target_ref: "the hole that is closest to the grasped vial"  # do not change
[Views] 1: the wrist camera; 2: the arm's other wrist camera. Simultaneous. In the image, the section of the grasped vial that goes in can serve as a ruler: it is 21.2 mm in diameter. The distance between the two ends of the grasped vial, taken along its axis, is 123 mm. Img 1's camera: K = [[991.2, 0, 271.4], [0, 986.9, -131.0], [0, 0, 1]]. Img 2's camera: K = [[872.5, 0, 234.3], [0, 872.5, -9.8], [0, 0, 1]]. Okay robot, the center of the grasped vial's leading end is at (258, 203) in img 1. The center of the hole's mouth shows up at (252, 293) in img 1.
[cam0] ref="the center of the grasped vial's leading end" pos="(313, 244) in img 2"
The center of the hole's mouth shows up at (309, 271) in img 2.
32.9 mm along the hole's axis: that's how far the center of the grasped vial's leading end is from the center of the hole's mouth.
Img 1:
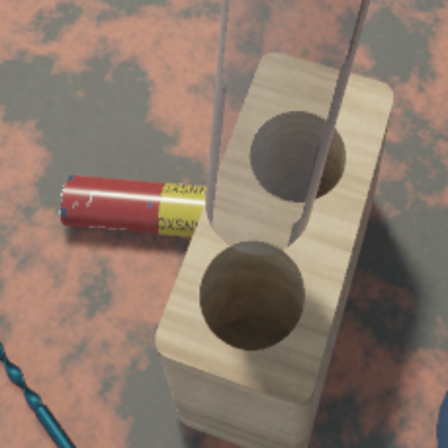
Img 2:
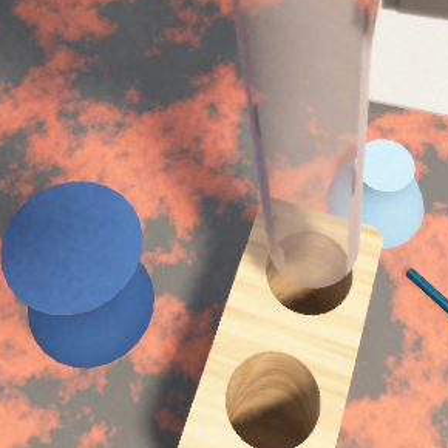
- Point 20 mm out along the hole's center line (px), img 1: (250, 262)
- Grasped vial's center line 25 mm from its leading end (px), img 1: (268, 145)
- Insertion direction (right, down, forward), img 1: [0.00, 0.65, 0.76]
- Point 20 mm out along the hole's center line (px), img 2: (314, 239)
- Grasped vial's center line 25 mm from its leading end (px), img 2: (311, 198)
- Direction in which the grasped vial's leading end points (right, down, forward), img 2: [0.09, 0.62, 0.78]
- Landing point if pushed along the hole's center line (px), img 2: (304, 298)
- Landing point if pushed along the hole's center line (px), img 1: (259, 261)
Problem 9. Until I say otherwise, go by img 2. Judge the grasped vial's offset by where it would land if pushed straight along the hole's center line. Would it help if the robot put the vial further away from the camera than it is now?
Yes
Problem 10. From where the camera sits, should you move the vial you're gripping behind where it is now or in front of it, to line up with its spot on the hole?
Behind
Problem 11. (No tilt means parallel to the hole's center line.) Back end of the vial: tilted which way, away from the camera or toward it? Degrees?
Toward the camera, 3°
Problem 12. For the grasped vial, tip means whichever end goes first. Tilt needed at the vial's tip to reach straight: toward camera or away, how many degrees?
Toward, 3°
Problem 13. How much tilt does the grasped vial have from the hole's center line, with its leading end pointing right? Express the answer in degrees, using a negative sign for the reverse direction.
4
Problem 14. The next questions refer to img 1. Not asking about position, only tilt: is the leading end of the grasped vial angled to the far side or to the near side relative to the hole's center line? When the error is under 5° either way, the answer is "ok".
ok
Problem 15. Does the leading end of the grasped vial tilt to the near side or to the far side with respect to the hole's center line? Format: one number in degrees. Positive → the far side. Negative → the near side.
-2
